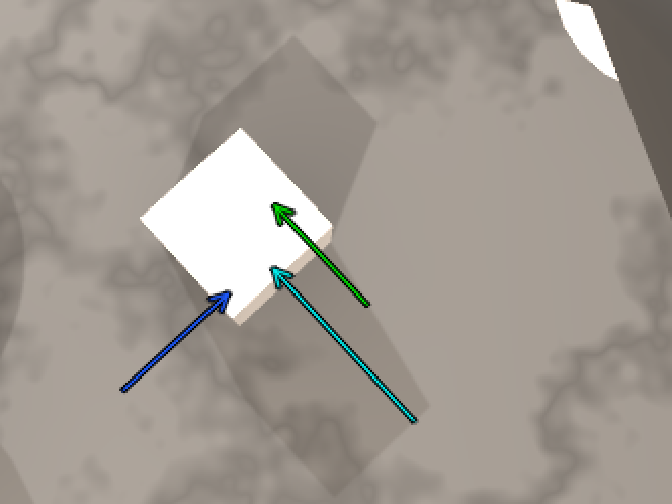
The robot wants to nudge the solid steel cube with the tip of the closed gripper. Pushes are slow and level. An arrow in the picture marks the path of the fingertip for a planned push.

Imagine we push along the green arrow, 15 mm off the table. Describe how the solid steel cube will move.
It slides, and turns counterclockwise by about 25° (seen from above).
